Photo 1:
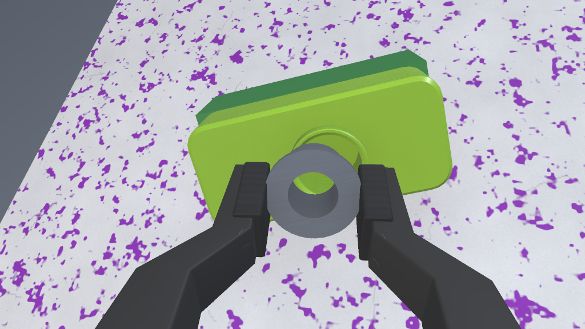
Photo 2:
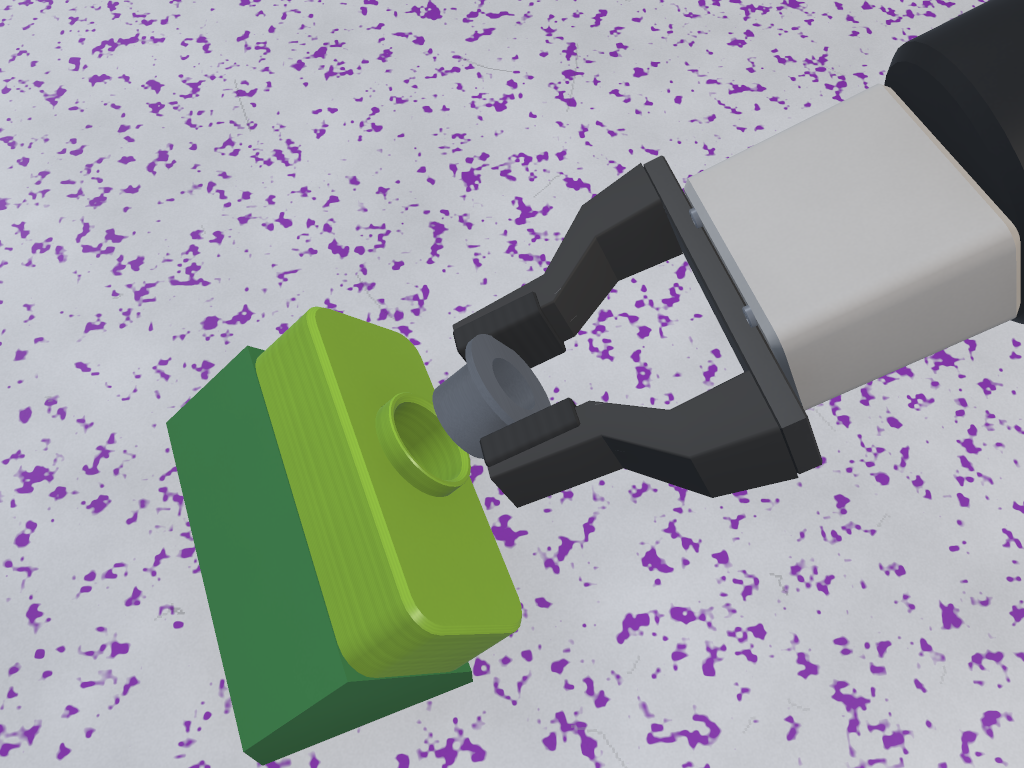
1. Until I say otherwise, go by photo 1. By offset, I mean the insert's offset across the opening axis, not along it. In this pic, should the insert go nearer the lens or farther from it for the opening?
Farther
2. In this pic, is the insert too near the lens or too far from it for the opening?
Too near
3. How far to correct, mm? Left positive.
-5.1 mm
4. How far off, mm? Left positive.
5.1 mm
